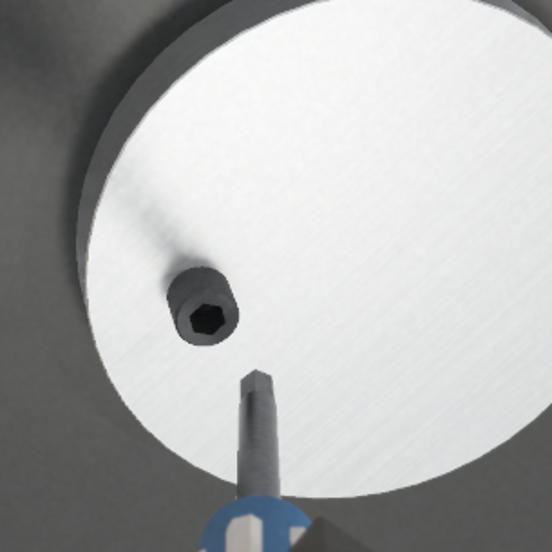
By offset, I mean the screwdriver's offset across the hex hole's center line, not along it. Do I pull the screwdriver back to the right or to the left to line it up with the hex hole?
left
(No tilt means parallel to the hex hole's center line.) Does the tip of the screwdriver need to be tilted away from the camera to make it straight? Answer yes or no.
no
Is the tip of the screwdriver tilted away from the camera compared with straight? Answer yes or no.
yes
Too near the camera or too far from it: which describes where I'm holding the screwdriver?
Too far from it.
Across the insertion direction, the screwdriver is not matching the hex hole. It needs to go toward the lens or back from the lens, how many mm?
Toward the lens, 8.7 mm.
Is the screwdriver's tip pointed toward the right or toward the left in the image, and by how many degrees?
Toward the right, 7°
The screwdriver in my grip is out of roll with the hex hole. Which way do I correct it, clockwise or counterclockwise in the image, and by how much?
Counterclockwise, by 6°.
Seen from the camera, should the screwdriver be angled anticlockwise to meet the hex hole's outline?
Yes
